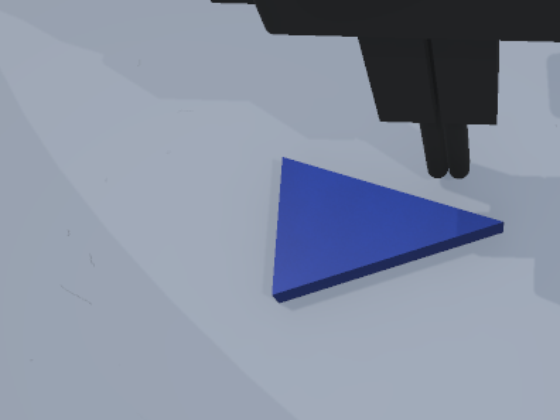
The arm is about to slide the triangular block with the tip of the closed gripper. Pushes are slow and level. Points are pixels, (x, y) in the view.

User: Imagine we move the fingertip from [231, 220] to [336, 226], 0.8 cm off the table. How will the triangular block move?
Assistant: It slides along with almost no turn.
